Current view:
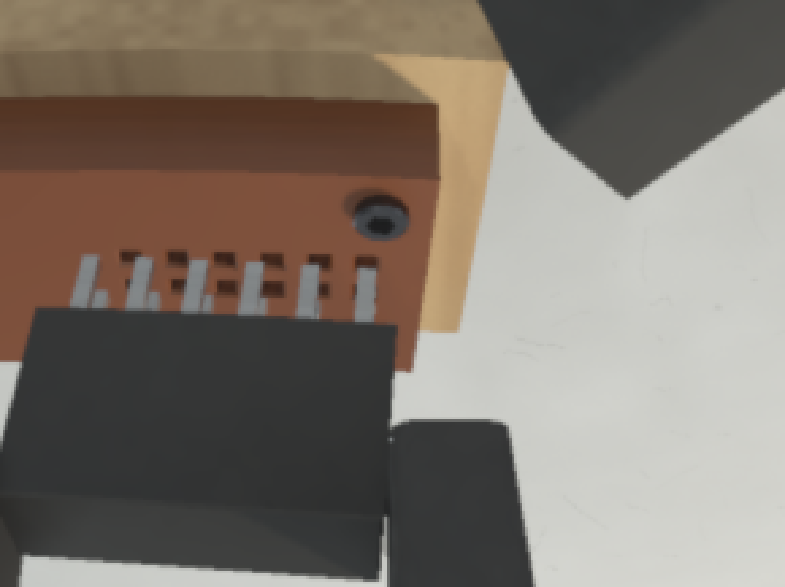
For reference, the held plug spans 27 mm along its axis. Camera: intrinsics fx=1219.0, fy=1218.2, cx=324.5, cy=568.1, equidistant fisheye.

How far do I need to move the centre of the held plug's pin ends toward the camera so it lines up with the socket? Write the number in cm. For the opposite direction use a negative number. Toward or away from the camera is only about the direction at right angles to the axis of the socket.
-1.51
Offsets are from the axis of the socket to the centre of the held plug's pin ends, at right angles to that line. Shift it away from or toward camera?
Away
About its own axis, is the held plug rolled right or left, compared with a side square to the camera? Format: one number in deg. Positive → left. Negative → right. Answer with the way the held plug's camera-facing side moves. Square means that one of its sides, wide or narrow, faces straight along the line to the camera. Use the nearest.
10
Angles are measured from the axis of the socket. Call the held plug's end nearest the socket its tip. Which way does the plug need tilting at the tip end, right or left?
Left
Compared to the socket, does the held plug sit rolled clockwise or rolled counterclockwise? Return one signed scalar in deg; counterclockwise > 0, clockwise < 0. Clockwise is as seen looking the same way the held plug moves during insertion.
2
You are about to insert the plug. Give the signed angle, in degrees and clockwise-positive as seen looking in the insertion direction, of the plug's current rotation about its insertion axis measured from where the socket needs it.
-2°
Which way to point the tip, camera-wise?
Toward the camera.
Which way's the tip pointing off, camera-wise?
Away from the camera.
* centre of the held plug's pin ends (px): (229,284)
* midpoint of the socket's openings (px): (248,274)
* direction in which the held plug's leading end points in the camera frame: [0.08, -0.89, 0.45]
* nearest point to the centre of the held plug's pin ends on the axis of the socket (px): (239,372)
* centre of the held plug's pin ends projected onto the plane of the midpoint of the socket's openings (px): (239,182)
